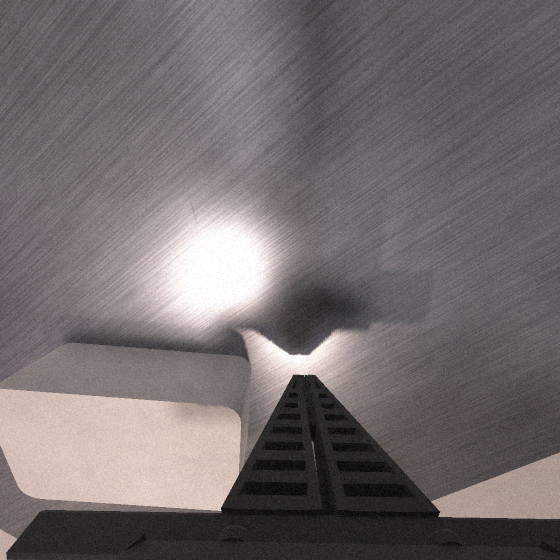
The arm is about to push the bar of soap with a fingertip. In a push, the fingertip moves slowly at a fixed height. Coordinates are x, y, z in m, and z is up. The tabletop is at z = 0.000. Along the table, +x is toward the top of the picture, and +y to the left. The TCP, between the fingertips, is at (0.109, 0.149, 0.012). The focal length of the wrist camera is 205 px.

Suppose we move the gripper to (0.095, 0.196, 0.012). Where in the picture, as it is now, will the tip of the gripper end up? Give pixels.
(196, 407)

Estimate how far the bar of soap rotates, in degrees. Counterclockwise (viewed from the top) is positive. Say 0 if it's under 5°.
0

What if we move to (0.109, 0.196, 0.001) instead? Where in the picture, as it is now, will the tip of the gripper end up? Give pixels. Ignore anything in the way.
(202, 360)

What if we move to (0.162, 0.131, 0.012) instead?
(363, 254)

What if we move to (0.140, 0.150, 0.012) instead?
(306, 311)

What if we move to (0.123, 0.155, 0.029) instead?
(293, 385)

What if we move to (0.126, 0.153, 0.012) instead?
(297, 346)

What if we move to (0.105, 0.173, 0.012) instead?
(247, 388)

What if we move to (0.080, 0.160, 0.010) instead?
(277, 428)
